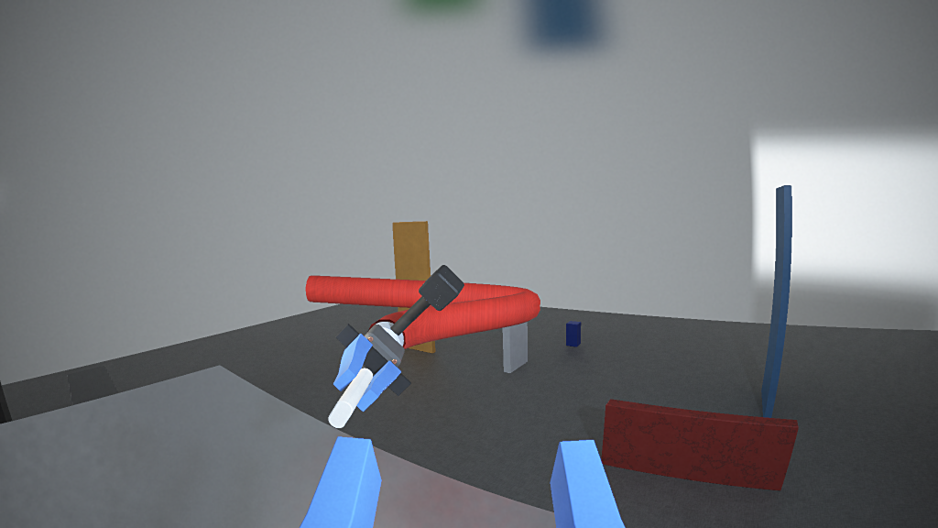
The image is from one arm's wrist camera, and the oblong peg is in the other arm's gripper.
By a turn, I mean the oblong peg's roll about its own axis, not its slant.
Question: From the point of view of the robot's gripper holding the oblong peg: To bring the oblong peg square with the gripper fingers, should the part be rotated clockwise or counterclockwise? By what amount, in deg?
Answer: counterclockwise, 11 degrees
